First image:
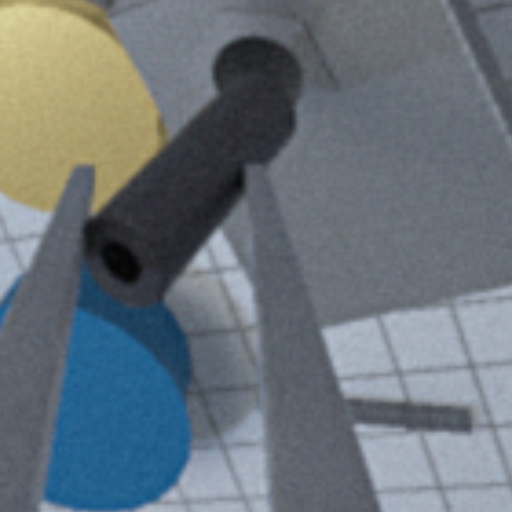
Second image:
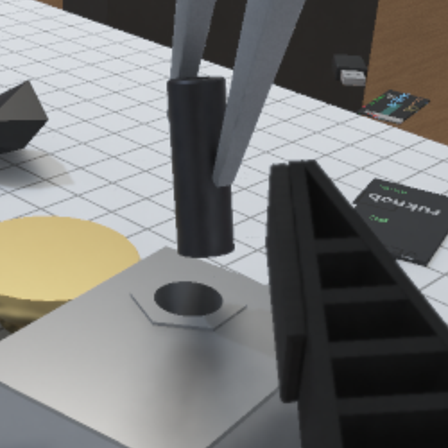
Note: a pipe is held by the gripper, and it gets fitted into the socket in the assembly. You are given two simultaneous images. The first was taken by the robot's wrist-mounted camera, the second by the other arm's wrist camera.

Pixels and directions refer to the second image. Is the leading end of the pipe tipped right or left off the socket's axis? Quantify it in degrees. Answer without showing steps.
Right, 8°

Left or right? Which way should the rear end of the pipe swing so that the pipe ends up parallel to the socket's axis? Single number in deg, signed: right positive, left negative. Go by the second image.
8
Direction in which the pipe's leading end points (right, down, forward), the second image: [0.05, 0.96, 0.27]
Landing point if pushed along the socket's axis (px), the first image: (272, 68)
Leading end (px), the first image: (259, 110)
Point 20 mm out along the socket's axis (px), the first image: (240, 129)
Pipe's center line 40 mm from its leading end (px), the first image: (150, 230)
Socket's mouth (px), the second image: (188, 298)
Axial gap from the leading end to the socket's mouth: 17 mm

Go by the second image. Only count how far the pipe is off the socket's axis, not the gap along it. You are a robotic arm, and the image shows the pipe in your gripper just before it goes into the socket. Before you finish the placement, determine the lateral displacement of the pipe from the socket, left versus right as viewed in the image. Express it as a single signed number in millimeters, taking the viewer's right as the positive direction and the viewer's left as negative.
+4 mm

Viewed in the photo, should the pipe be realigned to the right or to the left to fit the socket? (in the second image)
Left
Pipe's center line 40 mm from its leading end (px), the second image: (197, 109)
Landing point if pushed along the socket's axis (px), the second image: (201, 302)
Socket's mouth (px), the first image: (257, 77)

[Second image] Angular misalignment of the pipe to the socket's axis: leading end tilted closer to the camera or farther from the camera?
Closer
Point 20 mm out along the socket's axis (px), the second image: (193, 237)
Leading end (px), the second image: (206, 250)

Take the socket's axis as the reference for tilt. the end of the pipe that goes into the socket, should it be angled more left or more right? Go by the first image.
left

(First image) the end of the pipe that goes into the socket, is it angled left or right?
right
